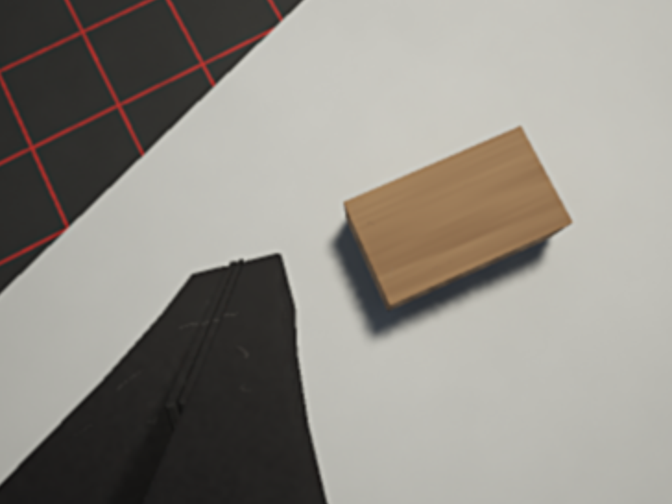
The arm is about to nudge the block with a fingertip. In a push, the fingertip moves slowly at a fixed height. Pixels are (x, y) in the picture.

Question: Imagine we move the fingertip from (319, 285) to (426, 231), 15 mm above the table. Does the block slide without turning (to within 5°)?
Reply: Yes
